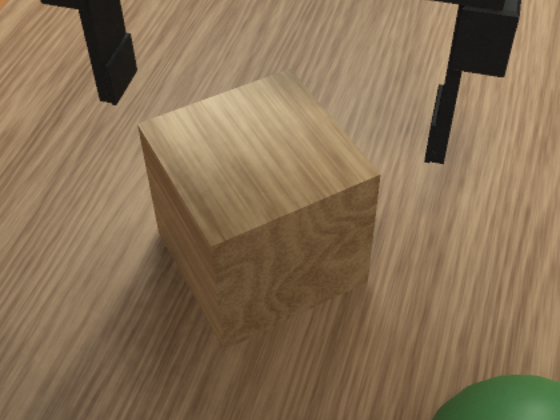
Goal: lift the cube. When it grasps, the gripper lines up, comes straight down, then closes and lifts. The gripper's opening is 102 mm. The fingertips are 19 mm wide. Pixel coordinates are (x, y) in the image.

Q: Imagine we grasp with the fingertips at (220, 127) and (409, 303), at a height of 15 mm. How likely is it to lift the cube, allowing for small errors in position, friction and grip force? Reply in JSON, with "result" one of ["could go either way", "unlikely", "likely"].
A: {"result": "likely"}
